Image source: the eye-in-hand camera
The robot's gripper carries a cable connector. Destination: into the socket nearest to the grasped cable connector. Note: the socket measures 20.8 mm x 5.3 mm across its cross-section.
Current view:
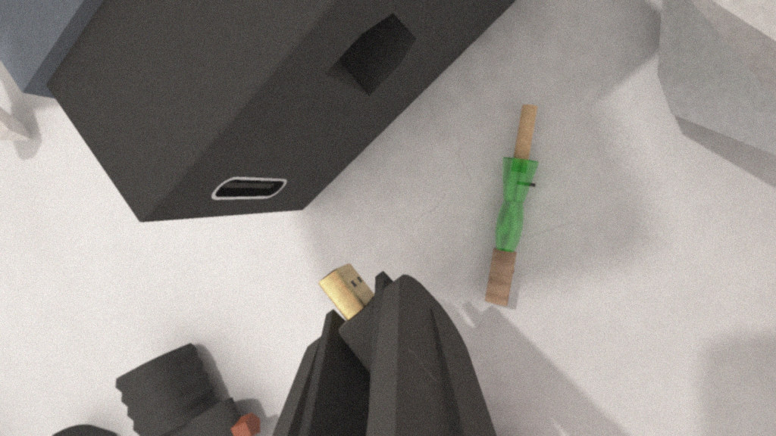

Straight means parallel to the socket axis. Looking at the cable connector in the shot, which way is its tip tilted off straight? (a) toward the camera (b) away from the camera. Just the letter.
a
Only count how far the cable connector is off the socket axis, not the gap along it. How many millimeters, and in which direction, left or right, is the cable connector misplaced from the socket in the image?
3.2 mm, right
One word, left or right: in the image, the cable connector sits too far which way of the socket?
right
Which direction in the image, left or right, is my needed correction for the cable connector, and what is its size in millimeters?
Left, 3.2 mm
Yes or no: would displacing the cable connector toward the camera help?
Yes
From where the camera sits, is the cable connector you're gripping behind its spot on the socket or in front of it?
Behind
